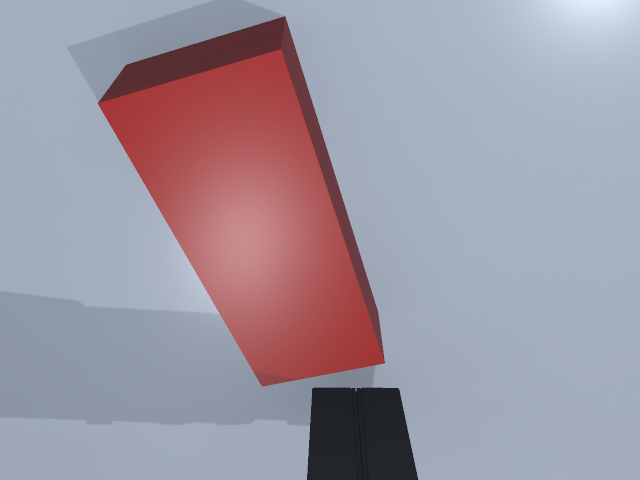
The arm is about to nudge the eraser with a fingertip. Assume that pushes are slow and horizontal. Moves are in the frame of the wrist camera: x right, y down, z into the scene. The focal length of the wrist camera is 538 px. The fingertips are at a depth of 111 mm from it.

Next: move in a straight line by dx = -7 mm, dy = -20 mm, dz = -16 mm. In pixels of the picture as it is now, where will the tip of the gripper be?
(320, 338)

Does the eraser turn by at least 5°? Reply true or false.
false
